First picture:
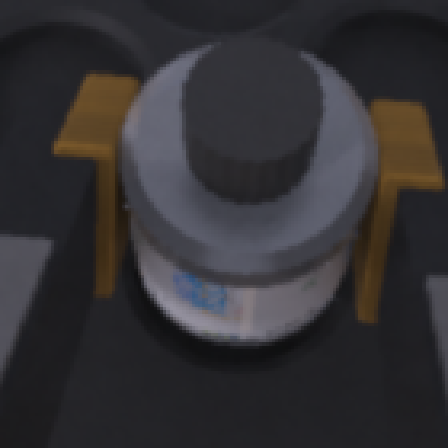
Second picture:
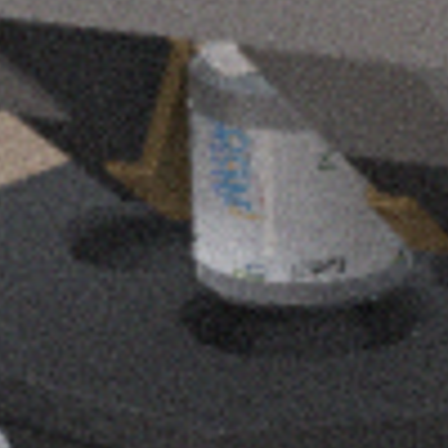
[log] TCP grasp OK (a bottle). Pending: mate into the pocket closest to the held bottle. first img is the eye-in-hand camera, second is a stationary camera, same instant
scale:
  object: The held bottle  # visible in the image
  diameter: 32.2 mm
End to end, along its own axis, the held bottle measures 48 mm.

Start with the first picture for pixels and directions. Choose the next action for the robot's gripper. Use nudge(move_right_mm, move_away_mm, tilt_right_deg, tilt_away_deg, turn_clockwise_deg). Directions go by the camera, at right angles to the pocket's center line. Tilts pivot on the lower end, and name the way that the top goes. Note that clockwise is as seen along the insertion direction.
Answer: nudge(-0.2, 0.4, 0, 0, 0)

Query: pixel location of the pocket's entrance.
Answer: (239, 257)

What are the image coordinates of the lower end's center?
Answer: (241, 246)

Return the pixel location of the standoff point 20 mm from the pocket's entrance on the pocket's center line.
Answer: (243, 208)

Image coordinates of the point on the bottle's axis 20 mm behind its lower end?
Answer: (245, 195)

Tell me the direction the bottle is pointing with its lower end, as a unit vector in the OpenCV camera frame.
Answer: [-0.01, 0.40, 0.92]

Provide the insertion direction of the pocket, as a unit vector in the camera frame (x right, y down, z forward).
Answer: [-0.02, 0.40, 0.92]

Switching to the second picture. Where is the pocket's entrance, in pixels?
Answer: (306, 312)

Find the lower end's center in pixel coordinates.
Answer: (305, 276)

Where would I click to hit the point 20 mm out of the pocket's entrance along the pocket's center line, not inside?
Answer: (304, 190)

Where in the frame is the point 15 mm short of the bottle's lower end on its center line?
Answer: (303, 184)

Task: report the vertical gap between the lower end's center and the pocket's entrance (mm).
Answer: 6.1

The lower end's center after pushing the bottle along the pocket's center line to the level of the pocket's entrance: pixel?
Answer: (306, 313)

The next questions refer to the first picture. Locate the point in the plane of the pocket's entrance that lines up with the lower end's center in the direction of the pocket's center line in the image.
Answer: (240, 259)
